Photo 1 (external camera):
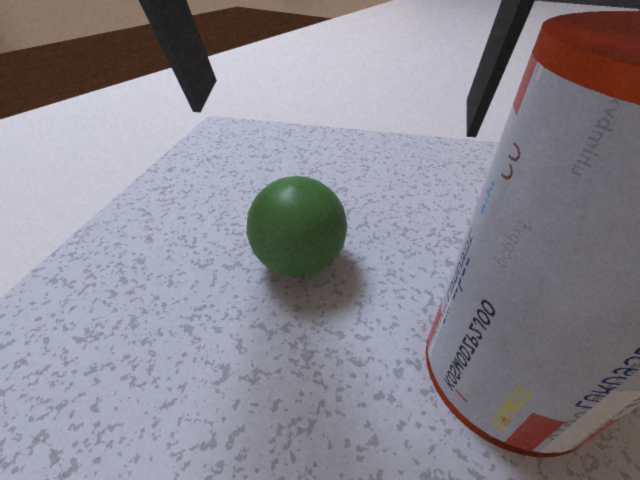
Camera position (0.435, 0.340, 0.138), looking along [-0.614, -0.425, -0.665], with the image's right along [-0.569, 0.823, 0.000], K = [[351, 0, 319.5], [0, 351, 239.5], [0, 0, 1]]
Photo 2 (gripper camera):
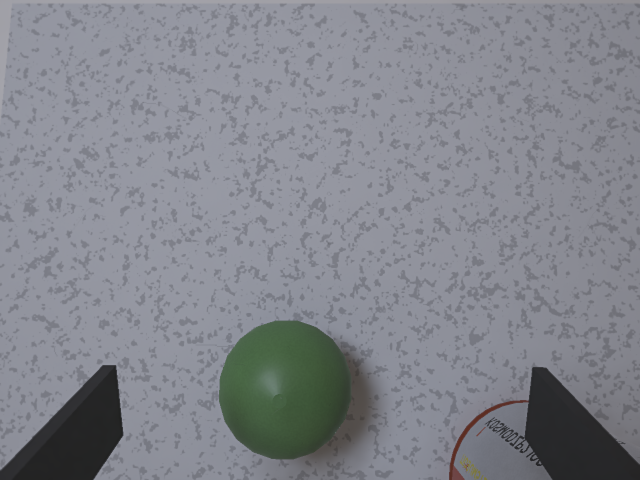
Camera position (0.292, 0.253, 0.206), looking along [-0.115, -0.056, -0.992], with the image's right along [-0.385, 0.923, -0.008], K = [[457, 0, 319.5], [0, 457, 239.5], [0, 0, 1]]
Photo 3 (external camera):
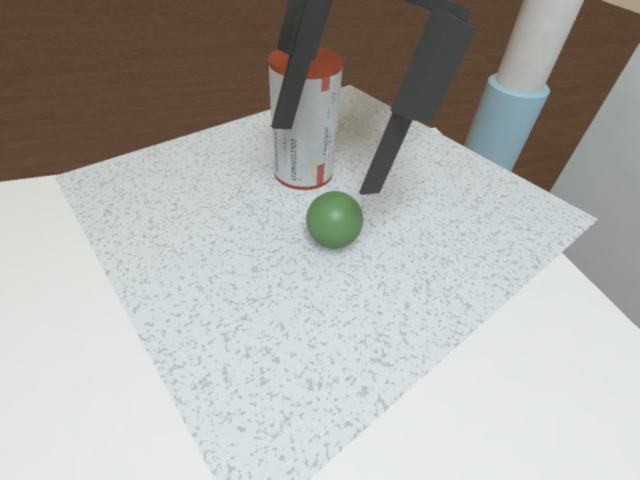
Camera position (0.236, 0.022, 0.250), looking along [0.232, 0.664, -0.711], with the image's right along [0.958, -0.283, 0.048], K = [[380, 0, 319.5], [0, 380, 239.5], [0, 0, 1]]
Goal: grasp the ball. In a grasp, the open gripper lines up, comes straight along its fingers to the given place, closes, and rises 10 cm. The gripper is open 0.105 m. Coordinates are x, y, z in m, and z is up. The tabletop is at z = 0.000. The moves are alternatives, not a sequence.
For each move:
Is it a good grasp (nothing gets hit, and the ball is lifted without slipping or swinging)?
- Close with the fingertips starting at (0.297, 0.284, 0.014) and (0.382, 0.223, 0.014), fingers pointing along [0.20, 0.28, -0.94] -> Yes.
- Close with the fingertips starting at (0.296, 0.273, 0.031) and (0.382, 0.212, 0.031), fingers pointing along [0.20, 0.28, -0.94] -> Yes.
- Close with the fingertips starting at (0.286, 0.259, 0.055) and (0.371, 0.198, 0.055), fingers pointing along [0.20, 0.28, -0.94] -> No.
